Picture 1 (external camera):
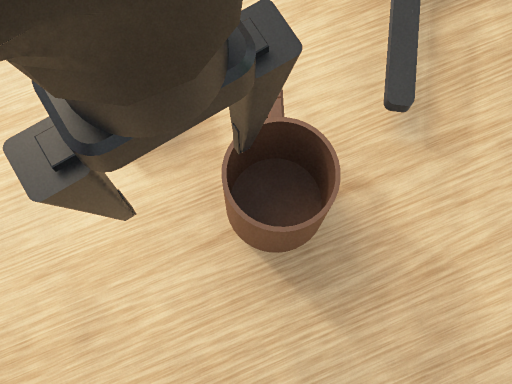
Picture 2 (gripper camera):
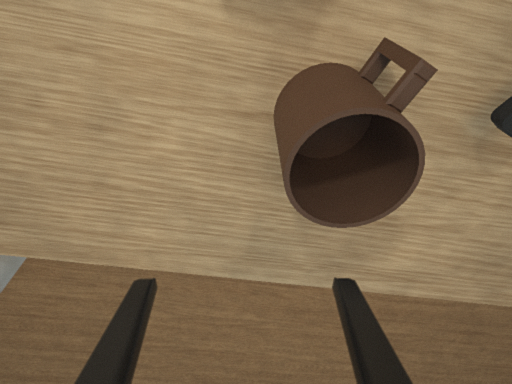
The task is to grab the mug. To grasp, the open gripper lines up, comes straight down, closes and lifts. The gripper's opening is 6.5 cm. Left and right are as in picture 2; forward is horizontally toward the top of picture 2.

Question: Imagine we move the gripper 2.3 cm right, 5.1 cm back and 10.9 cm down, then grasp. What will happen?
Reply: A finger hits the mug on the way in.

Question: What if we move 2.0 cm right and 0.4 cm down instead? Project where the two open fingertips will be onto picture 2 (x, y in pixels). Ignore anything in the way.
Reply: [211, 273] and [381, 272]

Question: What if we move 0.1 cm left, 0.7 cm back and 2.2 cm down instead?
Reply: [169, 253] and [319, 253]
